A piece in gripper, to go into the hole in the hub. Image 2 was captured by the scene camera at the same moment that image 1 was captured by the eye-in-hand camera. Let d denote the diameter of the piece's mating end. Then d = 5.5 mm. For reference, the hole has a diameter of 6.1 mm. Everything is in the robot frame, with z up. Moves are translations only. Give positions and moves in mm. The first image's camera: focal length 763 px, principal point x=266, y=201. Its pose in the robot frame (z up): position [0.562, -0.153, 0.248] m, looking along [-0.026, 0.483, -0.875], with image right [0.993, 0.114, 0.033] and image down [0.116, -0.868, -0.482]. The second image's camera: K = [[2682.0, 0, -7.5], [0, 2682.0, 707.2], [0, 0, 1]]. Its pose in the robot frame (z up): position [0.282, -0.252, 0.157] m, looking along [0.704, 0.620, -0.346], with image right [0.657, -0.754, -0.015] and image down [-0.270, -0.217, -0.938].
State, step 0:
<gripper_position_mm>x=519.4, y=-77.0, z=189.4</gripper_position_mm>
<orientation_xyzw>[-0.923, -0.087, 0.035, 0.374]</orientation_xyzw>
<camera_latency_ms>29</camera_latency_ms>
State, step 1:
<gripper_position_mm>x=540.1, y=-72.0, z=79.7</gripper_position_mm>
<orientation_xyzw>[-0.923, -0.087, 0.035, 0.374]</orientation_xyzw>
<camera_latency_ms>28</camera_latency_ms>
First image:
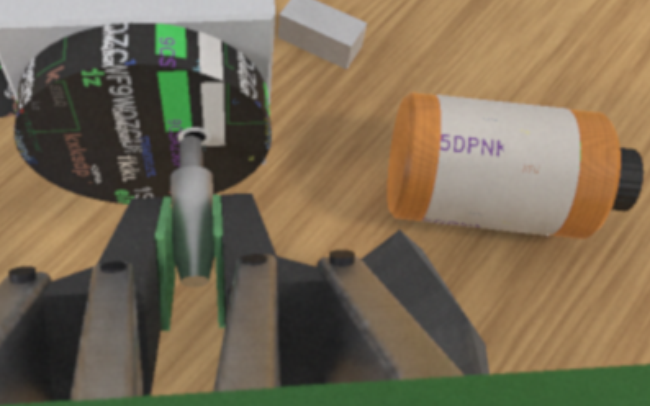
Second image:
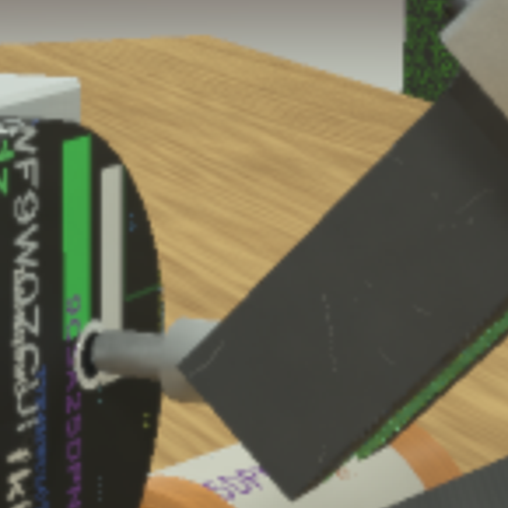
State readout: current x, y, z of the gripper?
x=540.1, y=-72.0, z=79.7
